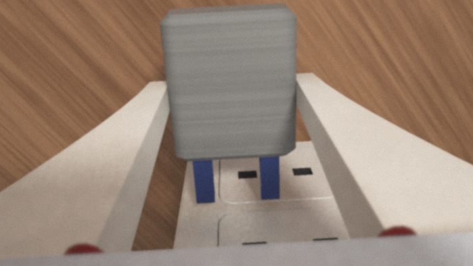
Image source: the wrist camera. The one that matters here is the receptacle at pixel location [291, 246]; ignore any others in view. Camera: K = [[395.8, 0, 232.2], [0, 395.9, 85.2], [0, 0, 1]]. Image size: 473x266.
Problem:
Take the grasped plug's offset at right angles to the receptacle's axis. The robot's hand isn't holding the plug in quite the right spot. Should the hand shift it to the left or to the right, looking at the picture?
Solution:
It should shift it to the right.

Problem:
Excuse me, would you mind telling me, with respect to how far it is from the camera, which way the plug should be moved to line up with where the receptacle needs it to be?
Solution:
Nearer the camera

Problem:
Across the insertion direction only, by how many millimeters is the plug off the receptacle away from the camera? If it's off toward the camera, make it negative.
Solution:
+17.5 mm

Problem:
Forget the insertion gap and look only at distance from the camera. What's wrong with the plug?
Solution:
Too far from the camera.
